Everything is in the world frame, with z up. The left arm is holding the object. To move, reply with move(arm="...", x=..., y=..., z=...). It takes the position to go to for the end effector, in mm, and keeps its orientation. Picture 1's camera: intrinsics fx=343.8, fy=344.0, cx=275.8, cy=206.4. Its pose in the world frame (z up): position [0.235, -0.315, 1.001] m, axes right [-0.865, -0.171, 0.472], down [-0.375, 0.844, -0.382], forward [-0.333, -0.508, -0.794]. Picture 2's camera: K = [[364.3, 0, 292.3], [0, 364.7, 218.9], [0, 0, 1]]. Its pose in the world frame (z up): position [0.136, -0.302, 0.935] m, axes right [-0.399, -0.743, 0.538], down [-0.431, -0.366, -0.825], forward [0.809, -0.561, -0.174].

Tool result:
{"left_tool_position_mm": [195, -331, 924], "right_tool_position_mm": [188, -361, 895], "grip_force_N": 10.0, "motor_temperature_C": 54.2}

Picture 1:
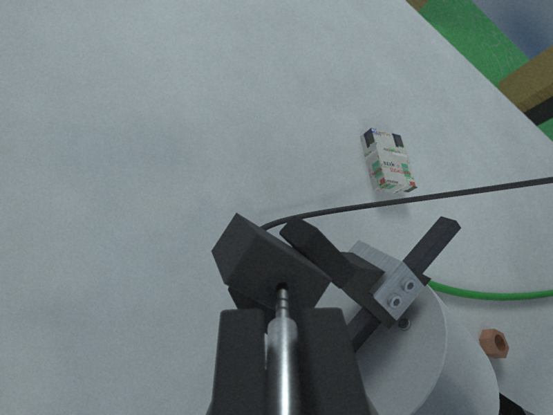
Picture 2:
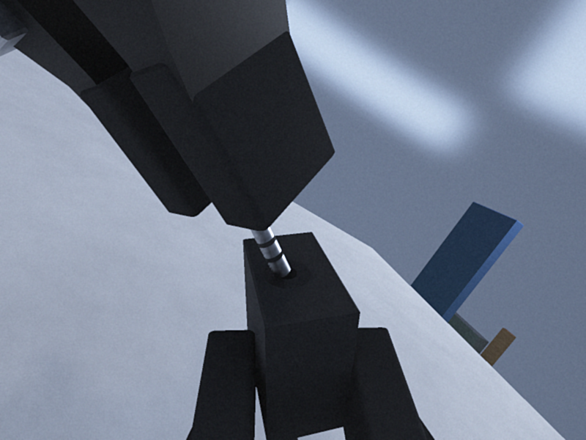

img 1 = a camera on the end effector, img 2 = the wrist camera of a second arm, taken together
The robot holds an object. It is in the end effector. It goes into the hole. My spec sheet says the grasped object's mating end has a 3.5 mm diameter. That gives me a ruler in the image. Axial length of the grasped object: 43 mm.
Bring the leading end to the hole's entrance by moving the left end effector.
move(arm="left", x=196, y=-332, z=924)

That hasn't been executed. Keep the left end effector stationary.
move(arm="left", x=195, y=-331, z=924)
